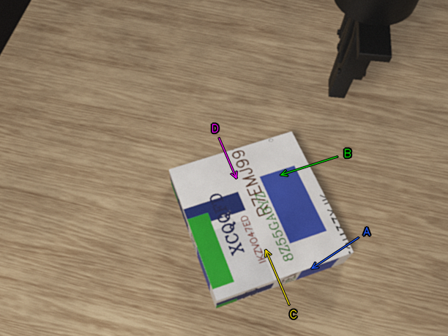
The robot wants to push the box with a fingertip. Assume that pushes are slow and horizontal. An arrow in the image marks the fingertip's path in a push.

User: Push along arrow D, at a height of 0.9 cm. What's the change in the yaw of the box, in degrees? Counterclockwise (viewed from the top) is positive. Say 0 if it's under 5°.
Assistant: 0
